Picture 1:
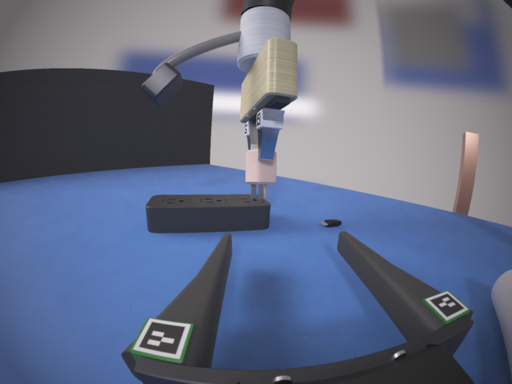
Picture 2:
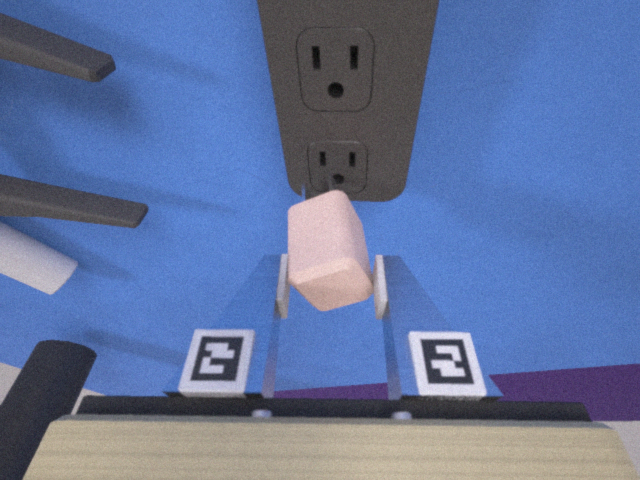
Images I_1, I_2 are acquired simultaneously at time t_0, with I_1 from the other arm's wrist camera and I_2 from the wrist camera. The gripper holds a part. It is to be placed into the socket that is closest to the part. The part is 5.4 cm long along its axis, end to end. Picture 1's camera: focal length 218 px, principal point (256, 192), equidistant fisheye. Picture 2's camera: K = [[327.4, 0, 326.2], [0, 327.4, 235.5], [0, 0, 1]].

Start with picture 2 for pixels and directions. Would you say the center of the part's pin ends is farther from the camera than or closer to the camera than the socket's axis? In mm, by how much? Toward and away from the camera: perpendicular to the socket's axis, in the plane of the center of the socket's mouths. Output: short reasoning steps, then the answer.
Picture 2: tip at (323, 190), socket at (337, 168)
Picture 1: tip at (260, 199), socket at (250, 200)
Let g be the gap along the axis, d the offset away from picture 2's camera, and s the offset to the right in picture 2
s ≈ -4.9 mm
In picture 2 it looks 10.4 mm out along the axis: 0.62 g + 0.79 d + 0.02 s = 10.4
In picture 1 it looks 1.9 mm out along the axis: 0.97 g + 0.03 d + 0.25 s = 1.9
Solving: g = 2.9 mm, d = 11.0 mm
So: 11.0 mm farther

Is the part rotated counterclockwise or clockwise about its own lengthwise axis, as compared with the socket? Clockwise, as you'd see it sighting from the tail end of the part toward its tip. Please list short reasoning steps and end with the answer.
Across its tip, its midline runs from (309, 195) to (337, 184)
Matched to the socket, that would run from (308, 191) to (338, 189)
So it's rolled about 21° counterclockwise
So: Counterclockwise

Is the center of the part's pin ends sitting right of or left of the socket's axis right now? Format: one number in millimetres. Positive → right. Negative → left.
-4.9

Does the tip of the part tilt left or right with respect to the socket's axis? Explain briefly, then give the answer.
Tip at (323, 190)
50 mm back along its center line: (332, 282)
If it were straight, that would be at (308, 282)
The difference has a component of 24.3 px right
At about 2.76 px/mm, that's 24.3 / 2.76 = 8.8 mm
Its tail end leans asin(8.8 / 50) = 10° that way, so its tip points left
So: Left
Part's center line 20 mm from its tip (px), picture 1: (260, 180)
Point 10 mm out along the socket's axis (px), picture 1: (250, 191)
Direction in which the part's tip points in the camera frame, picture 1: [-0.01, 1.00, 0.04]
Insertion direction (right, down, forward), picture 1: [-0.06, 0.98, 0.21]
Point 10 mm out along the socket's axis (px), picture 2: (335, 183)
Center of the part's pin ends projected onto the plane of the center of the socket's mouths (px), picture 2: (324, 186)
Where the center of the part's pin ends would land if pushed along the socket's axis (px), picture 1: (260, 201)

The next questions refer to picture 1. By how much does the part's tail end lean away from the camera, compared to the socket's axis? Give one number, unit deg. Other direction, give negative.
10

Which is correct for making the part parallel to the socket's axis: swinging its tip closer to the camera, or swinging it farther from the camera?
Farther

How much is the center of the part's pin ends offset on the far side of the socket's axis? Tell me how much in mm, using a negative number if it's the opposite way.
-3.3

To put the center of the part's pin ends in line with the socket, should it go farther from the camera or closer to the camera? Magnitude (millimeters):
3.3 mm farther
